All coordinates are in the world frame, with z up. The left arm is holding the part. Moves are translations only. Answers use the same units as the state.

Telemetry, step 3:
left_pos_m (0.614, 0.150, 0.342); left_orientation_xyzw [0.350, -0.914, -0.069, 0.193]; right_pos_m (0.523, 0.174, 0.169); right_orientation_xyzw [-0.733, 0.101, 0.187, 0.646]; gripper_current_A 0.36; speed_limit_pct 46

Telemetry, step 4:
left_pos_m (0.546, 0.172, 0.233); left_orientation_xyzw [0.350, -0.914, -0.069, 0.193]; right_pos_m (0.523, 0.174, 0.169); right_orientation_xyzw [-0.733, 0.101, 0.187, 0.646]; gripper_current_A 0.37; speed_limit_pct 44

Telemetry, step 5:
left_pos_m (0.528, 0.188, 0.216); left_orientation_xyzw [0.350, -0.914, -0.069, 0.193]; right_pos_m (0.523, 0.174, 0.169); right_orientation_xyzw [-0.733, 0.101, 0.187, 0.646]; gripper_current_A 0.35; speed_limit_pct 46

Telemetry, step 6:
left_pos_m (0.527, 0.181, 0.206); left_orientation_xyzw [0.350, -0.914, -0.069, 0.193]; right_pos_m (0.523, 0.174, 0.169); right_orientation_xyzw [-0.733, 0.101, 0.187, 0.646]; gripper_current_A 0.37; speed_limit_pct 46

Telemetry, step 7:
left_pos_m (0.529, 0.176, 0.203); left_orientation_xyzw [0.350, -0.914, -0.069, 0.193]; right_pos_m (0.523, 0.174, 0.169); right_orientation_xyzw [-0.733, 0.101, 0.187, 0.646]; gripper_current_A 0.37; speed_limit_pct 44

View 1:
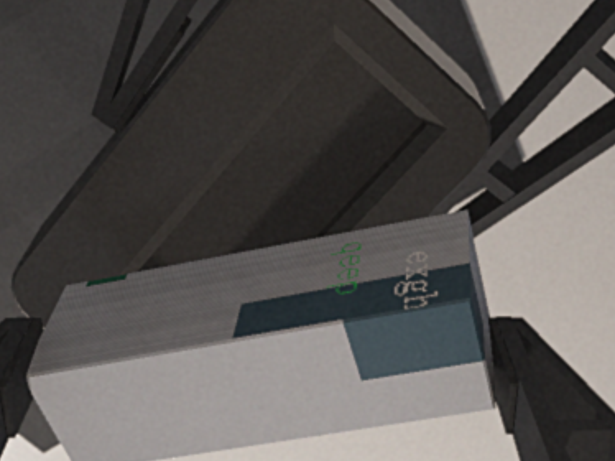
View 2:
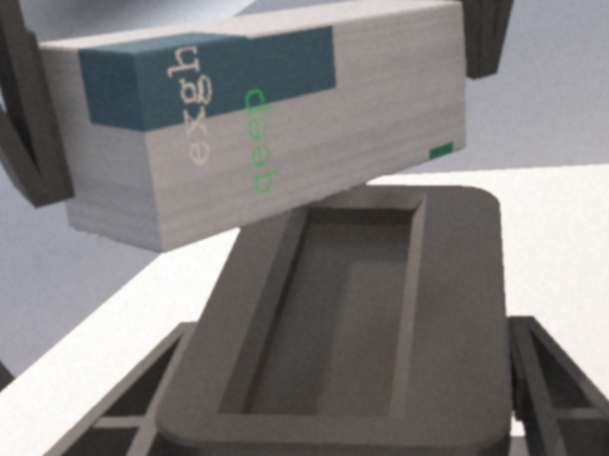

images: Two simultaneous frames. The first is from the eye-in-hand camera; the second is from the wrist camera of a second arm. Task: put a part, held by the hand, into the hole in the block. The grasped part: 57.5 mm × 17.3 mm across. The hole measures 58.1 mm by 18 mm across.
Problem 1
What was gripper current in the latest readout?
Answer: 0.37 A
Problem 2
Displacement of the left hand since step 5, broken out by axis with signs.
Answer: (0.001, -0.012, -0.013)
